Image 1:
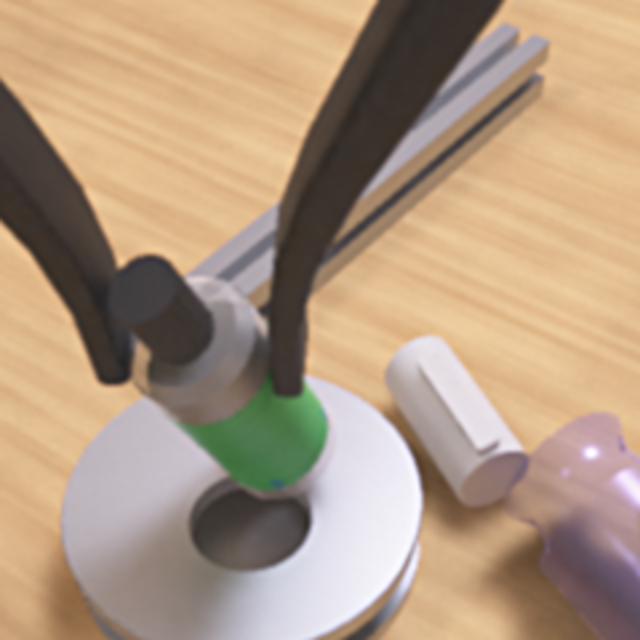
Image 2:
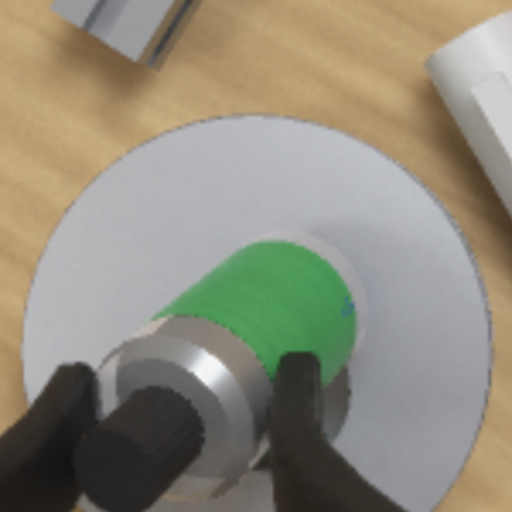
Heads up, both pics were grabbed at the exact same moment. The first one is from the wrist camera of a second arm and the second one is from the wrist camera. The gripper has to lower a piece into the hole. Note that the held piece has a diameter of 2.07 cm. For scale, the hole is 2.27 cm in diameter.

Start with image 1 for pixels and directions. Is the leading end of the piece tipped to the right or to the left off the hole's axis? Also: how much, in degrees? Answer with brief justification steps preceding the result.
Leading end at (285, 449)
50 mm back along its center line: (156, 303)
If it were straight, that would be at (261, 211)
The difference has a component of 115.6 px to the left
At about 7.31 px/mm, that's 115.6 / 7.31 = 15.8 mm
Its rear end leans asin(15.8 / 50) = 18° that way, so its leading end points to the right
=> right, 18°
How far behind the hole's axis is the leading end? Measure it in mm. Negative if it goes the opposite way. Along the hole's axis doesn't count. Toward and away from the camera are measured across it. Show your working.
Leading end at (285, 449), hole at (250, 520)
Gap along the axis ≈ 4.9 mm
Pushed straight in, it lands at (287, 467)
Its miss has a component of 48.0 px away from the viewer
Scale that way ≈ 4.27 px/mm
Offset = 48.0 / 4.27 = 11.2 mm
=> 11.2
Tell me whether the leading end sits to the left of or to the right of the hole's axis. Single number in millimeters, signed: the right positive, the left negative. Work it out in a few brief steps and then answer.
Leading end at (285, 449), hole at (250, 520)
Gap along the axis ≈ 4.9 mm
Pushed straight in, it lands at (287, 467)
Its miss has a component of 43.4 px to the right
Scale that way ≈ 5.43 px/mm
Offset = 43.4 / 5.43 = 8.0 mm
=> 8.0
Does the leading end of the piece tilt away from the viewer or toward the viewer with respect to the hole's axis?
away
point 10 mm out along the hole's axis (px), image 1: (244, 485)
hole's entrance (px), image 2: (269, 391)
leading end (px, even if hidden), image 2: (300, 299)
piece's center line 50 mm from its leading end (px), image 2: (130, 458)
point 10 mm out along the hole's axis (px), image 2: (257, 398)
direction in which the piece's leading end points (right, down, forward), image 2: [0.27, -0.42, 0.86]
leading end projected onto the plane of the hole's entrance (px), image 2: (304, 297)
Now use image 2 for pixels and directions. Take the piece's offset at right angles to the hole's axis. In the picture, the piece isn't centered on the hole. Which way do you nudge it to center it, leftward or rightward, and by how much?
Leftward, 5.1 mm
